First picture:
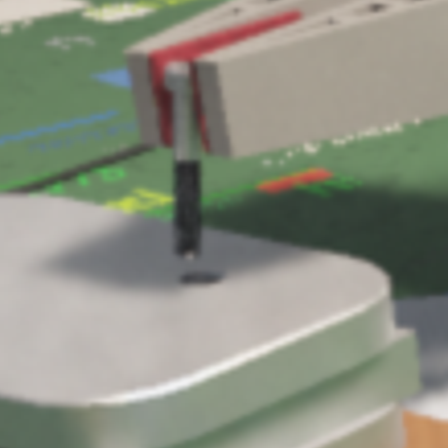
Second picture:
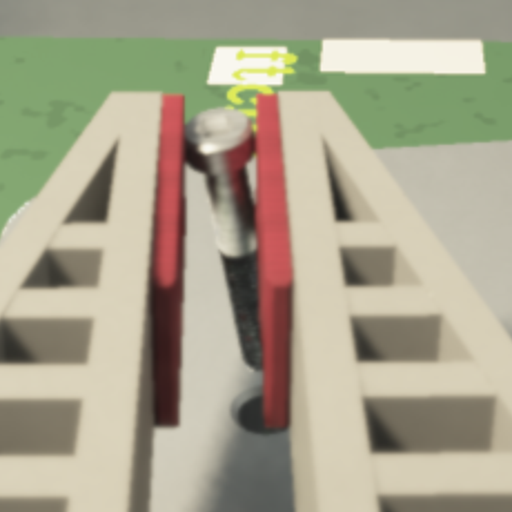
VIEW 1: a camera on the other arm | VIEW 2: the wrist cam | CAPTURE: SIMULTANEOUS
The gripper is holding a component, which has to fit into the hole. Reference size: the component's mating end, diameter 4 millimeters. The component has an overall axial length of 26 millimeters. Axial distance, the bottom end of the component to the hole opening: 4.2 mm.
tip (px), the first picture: (187, 254)
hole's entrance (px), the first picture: (202, 278)
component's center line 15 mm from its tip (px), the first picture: (187, 149)
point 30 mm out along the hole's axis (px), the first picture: (173, 65)
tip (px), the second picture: (263, 358)
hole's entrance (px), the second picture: (266, 409)
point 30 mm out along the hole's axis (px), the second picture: (256, 131)
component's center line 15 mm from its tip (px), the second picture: (237, 233)
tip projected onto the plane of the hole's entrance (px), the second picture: (264, 393)
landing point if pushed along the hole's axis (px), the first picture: (191, 282)

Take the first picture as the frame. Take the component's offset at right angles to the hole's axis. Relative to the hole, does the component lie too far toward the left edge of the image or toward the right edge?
It lies too far toward the left edge.

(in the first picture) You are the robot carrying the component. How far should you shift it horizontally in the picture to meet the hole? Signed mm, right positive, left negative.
+1.7 mm

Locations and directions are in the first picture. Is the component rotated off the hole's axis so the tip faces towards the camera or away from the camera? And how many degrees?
3 degrees away

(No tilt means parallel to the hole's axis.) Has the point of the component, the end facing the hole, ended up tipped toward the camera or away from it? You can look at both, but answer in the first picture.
Away from it

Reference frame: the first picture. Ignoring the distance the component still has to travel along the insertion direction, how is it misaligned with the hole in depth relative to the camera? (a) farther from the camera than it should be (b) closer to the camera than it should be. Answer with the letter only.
b

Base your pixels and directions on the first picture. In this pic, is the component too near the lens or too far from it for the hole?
Too near

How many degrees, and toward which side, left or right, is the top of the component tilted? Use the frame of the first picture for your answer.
8 degrees, right

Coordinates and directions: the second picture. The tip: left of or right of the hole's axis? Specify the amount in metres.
0.0001 m left

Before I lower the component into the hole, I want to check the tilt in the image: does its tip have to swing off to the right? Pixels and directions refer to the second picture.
No

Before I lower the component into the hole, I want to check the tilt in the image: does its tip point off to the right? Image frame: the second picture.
Yes
